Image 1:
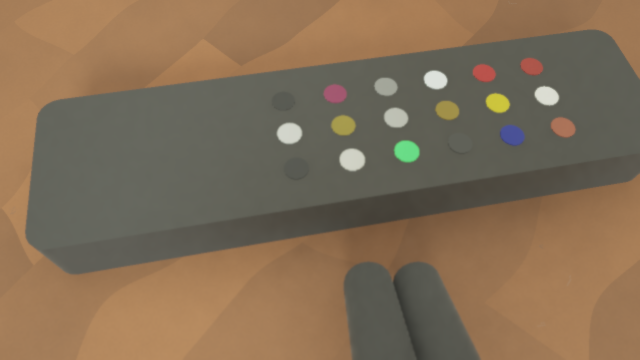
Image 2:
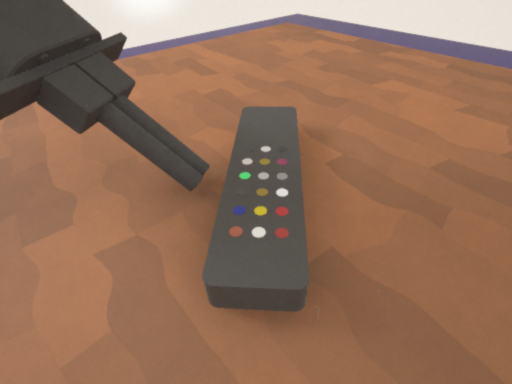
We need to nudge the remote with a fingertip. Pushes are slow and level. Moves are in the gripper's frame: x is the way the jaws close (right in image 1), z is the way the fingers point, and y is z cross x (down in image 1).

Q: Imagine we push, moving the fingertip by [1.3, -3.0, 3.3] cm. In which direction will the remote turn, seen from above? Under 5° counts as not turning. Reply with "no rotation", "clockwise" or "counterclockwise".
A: counterclockwise
